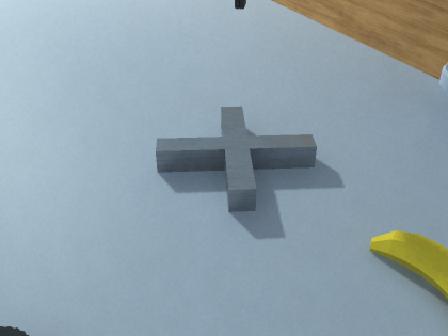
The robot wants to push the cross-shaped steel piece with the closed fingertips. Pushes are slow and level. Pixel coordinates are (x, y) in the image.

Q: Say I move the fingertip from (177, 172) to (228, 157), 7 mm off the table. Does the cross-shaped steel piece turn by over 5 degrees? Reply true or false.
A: true
